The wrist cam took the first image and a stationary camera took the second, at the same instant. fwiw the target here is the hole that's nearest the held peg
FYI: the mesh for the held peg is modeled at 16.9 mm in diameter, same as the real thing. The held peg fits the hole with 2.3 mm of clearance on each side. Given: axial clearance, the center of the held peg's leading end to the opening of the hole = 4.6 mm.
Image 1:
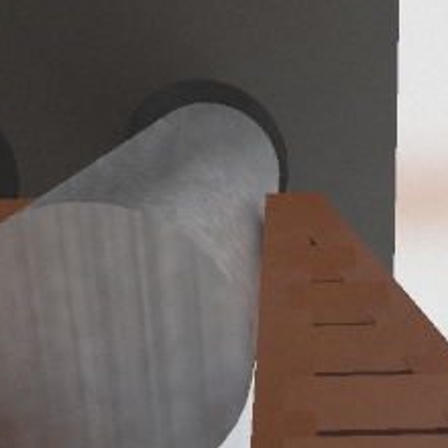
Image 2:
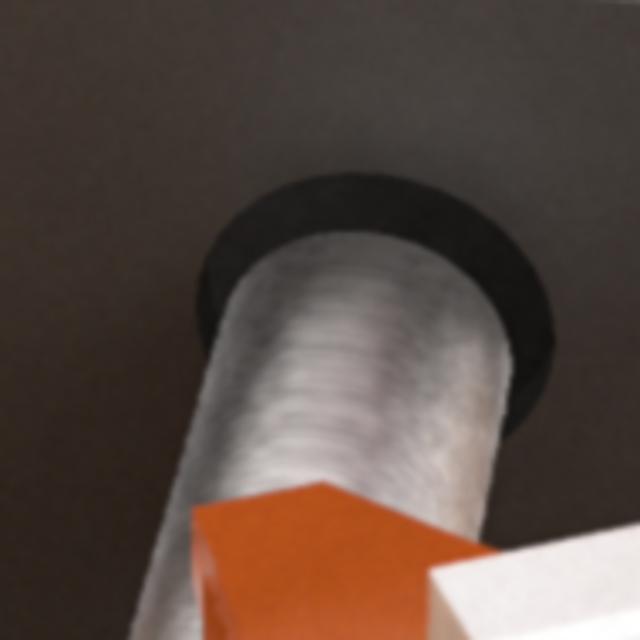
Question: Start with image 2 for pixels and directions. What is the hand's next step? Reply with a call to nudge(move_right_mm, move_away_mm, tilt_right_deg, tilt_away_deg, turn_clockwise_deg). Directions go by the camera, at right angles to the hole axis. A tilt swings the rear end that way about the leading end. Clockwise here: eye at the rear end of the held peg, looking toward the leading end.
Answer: nudge(0.1, 1.2, 0, 0, 0)
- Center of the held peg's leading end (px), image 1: (208,175)
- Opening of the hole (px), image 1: (203,167)
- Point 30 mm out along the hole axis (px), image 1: (160,227)
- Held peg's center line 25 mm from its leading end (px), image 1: (176,228)
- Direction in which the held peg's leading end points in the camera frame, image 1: [0.00, -0.33, 0.94]
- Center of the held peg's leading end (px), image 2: (365,353)
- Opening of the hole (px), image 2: (373,325)
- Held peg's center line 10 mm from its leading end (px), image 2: (339,457)
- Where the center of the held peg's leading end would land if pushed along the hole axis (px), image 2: (376,308)
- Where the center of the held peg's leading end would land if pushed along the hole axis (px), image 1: (213,168)

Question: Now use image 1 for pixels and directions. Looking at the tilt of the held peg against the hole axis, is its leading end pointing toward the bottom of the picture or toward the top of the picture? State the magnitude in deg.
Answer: 0°
